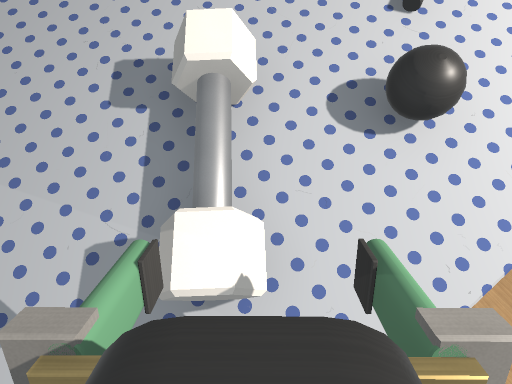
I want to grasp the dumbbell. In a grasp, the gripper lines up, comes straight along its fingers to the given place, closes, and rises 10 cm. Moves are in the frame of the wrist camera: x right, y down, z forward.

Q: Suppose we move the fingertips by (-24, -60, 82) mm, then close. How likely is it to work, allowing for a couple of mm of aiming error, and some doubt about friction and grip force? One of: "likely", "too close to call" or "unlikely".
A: likely

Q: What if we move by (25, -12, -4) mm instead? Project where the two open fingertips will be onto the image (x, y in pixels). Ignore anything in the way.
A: (220, 236) and (421, 235)

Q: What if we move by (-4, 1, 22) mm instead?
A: (166, 254) and (332, 253)
